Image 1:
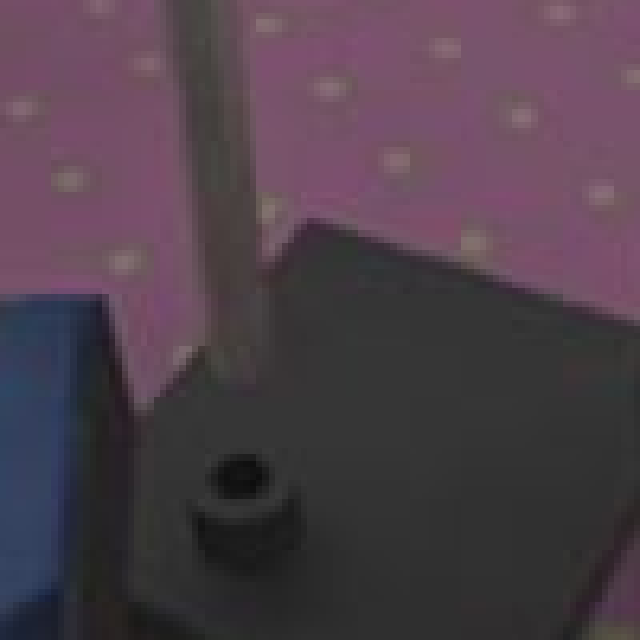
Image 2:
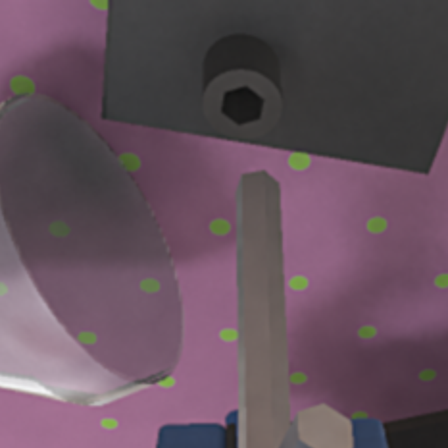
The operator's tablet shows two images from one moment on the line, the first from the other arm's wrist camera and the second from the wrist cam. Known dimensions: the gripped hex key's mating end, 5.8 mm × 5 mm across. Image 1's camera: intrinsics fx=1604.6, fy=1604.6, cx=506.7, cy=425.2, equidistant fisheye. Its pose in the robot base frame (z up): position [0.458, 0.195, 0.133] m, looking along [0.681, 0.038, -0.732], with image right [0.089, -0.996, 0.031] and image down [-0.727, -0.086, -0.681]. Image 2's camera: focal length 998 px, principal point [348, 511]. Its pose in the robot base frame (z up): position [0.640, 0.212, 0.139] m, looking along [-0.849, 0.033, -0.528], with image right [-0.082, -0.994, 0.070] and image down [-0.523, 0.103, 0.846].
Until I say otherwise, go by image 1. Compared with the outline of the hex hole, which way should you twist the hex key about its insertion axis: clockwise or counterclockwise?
Twist it counterclockwise.
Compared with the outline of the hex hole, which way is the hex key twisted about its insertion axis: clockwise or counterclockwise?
It's twisted clockwise.
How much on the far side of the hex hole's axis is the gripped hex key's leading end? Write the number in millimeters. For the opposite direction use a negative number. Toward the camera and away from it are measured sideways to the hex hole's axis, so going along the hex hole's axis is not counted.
-0.9
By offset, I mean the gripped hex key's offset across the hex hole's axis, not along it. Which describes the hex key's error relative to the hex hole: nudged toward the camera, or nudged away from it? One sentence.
It's nudged toward the camera.
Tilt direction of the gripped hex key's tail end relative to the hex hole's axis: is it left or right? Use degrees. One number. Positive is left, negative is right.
0
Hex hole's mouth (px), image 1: [240, 477]
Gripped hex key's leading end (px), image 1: [242, 363]
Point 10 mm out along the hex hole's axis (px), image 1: [230, 404]
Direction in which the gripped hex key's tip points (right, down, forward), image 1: [-0.03, 0.67, 0.74]
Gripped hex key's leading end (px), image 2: [257, 185]
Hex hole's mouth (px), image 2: [242, 105]
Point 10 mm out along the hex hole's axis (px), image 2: [243, 154]
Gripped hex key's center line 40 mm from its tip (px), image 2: [265, 441]
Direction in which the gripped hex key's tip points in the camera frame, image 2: [-0.07, -0.85, 0.52]
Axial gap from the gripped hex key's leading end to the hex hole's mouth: 15.8 mm
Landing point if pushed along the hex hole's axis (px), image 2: [255, 107]
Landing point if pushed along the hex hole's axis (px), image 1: [257, 482]
